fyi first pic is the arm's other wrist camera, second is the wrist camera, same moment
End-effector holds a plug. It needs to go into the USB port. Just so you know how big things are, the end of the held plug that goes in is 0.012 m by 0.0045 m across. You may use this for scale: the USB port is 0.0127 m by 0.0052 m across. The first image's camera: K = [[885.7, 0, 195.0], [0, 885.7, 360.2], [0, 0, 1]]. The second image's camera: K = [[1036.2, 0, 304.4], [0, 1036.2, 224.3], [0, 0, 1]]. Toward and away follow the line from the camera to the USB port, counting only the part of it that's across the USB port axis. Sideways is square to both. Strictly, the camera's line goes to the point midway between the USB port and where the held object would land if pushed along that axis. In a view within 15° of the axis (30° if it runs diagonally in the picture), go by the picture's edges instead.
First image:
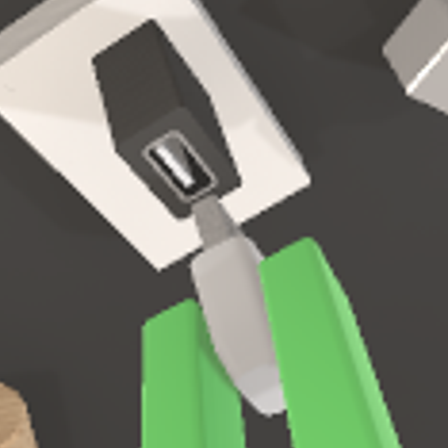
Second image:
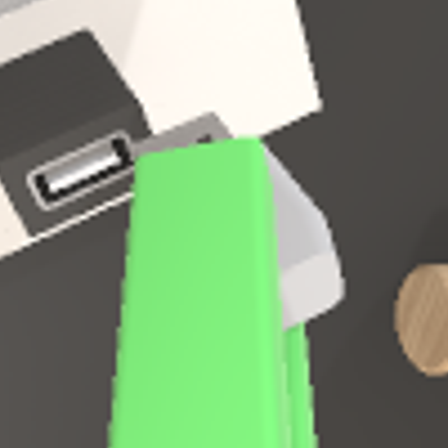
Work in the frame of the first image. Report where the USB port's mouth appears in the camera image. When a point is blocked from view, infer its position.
(181, 167)

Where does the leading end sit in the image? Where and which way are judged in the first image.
(217, 220)

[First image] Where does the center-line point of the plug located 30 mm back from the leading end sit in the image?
(264, 359)

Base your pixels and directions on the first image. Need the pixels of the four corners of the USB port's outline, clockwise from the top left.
(145, 151), (174, 133), (214, 182), (187, 199)

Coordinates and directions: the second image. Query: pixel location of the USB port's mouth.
(84, 170)

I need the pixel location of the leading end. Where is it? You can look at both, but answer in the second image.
(175, 140)

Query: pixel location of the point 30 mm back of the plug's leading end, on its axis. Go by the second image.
(267, 271)

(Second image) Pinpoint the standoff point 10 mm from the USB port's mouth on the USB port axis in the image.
(106, 211)

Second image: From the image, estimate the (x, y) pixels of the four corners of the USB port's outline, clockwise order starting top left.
(30, 176), (122, 134), (135, 165), (46, 206)

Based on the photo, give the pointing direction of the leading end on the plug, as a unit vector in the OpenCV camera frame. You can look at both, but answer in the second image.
[-0.43, -0.54, 0.72]

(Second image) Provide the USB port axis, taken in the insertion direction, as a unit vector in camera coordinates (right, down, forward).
[-0.43, -0.54, 0.72]

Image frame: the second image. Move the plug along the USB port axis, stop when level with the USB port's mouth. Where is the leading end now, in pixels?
(171, 134)

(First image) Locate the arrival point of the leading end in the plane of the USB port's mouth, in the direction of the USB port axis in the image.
(215, 213)

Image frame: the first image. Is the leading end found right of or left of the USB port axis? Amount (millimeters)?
Right, 2.9 mm

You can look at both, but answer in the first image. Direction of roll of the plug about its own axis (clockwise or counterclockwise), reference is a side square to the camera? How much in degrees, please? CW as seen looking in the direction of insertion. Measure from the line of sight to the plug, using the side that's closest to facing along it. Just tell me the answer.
Counterclockwise, 13°

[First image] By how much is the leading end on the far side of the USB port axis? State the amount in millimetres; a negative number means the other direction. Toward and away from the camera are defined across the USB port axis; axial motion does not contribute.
12.0

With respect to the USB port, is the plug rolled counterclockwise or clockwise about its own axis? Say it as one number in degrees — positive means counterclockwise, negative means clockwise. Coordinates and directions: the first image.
-2

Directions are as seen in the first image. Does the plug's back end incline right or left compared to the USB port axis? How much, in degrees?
0°

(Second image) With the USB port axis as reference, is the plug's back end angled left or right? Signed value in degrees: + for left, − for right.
0
